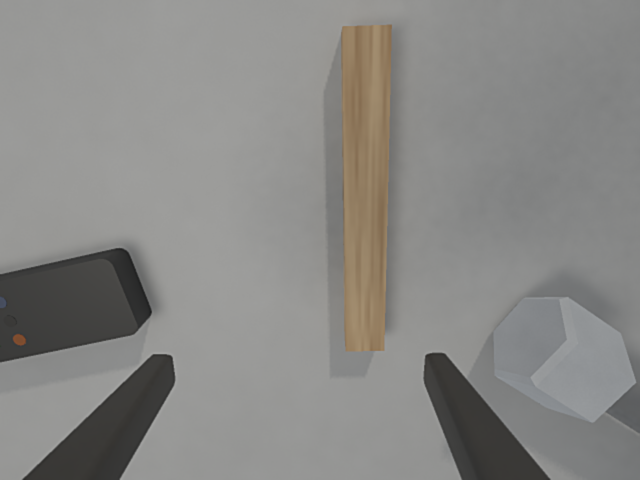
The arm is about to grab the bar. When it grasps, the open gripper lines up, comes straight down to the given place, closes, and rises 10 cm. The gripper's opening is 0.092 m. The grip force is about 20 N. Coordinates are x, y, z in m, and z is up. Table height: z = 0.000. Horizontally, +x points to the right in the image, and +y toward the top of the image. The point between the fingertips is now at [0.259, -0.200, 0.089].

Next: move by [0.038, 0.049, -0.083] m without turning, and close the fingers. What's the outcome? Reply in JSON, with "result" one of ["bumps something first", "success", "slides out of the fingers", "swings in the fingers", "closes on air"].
{"result": "success"}

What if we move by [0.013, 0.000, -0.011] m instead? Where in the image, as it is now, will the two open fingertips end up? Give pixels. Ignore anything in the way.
[216, 351] and [450, 350]
